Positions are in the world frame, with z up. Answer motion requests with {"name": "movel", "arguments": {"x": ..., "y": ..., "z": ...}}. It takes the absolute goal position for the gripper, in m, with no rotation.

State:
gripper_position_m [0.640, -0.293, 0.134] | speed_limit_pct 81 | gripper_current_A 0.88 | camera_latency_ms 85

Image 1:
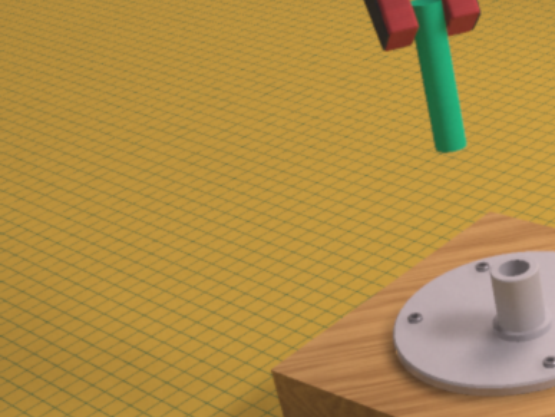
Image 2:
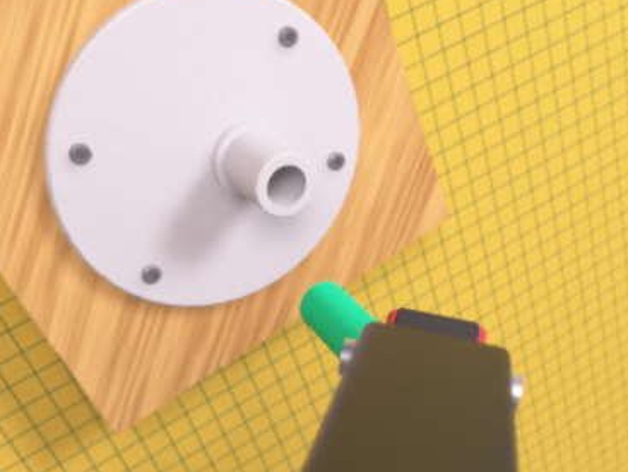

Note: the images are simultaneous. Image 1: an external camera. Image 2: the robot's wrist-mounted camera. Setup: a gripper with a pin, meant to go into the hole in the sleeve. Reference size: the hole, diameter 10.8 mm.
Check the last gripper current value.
0.88 A
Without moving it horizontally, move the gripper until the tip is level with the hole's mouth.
{"name": "movel", "arguments": {"x": 0.640, "y": -0.293, "z": 0.090}}
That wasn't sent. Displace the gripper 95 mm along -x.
{"name": "movel", "arguments": {"x": 0.545, "y": -0.293, "z": 0.134}}
